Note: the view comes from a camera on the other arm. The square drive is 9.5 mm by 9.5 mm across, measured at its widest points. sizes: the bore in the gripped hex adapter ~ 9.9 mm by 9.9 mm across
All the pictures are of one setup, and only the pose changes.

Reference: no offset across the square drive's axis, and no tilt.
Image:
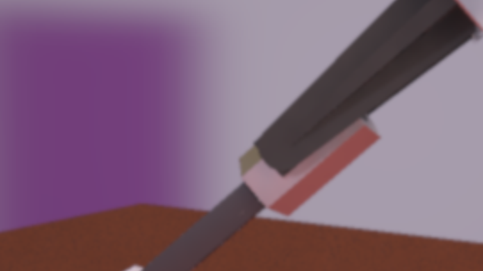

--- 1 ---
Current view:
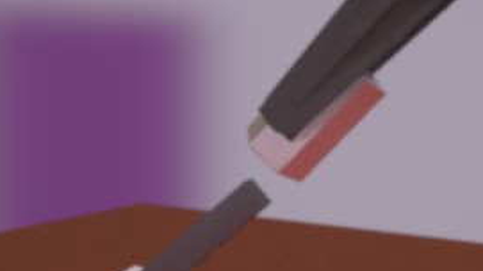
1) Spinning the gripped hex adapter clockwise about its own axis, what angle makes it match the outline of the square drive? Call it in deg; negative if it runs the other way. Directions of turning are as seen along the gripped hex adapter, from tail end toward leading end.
-2

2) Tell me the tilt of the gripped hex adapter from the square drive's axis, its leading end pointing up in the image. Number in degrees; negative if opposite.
-5

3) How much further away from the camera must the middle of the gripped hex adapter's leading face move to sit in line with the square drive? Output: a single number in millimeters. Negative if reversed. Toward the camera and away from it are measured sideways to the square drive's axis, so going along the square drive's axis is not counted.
0.1

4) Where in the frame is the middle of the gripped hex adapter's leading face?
(273, 155)

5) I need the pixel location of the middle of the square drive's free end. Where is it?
(257, 192)

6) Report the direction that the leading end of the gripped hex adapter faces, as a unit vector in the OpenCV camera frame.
[-0.69, 0.71, 0.14]

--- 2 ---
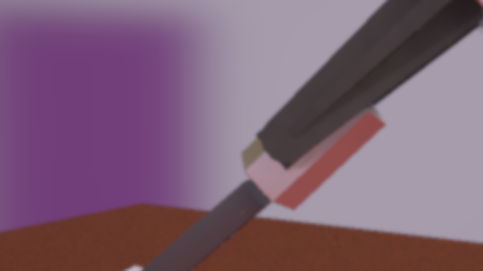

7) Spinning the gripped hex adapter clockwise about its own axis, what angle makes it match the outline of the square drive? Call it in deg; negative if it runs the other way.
0

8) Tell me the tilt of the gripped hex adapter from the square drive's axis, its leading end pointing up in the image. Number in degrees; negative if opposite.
-3

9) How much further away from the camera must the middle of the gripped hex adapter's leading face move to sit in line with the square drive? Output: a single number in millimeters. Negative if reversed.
4.9

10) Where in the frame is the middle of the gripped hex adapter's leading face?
(267, 182)

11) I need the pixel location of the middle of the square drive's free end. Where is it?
(257, 192)

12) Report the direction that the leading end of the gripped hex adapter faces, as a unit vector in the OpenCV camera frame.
[-0.73, 0.68, 0.09]

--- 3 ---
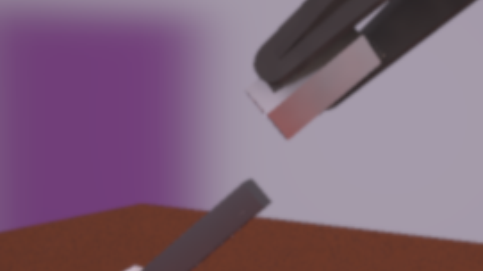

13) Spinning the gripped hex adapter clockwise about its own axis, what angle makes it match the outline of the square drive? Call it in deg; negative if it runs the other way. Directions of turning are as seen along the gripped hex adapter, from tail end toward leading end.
-24

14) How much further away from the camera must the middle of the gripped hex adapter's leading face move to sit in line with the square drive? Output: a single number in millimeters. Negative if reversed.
-7.4

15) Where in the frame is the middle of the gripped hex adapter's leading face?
(266, 116)

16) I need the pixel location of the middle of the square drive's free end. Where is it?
(257, 192)

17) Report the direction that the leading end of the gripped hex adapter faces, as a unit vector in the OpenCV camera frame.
[-0.75, 0.64, -0.16]

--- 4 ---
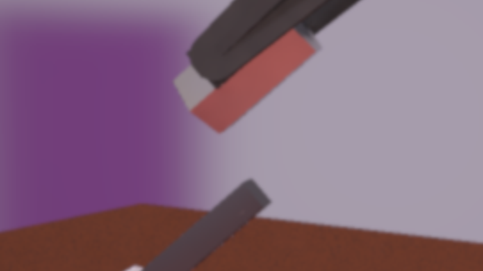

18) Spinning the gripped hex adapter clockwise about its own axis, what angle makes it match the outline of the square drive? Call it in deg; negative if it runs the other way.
-24

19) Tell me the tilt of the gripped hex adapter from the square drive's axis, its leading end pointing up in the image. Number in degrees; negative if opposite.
1

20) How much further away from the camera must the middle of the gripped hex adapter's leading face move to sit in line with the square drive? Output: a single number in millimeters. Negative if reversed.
1.1

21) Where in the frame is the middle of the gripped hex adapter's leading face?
(202, 105)

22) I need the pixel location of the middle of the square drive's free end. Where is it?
(257, 192)

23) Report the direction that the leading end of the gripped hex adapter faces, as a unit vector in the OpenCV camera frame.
[-0.76, 0.63, 0.16]

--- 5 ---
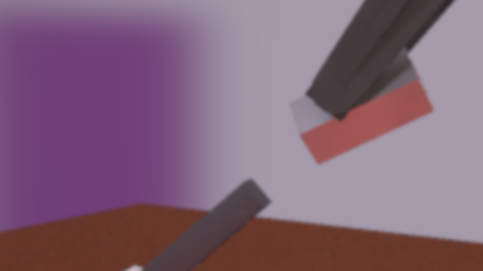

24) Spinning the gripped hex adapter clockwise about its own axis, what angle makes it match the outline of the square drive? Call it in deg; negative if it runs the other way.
28

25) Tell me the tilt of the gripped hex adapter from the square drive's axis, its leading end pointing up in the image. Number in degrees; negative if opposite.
15

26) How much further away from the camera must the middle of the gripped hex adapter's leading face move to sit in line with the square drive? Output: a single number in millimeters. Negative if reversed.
-1.1

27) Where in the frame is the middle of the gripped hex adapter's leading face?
(307, 133)

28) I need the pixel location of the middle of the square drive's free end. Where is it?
(257, 192)

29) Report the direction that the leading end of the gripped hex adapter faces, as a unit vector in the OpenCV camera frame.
[-0.90, 0.42, 0.09]

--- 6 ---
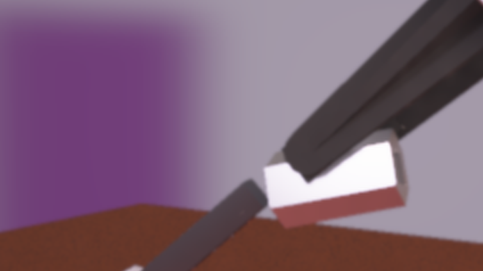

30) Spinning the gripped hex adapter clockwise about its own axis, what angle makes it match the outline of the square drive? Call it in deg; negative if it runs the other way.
-15

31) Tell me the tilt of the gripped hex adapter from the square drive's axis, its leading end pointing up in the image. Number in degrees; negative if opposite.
28

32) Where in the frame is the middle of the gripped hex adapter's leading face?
(279, 190)

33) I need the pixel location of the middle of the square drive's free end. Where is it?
(257, 192)

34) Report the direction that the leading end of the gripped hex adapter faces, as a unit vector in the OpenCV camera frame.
[-0.96, 0.20, 0.19]

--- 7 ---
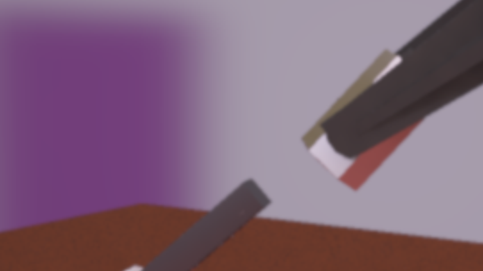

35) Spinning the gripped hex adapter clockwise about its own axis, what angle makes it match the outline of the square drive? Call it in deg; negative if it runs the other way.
-4

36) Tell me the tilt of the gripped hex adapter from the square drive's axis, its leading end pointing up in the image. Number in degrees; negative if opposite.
-6

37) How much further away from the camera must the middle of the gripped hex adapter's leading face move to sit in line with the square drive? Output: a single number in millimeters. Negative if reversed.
-0.2

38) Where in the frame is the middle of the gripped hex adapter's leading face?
(328, 165)

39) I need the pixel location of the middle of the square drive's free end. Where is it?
(257, 192)

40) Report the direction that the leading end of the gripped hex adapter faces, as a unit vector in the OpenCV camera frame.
[-0.69, 0.73, 0.00]
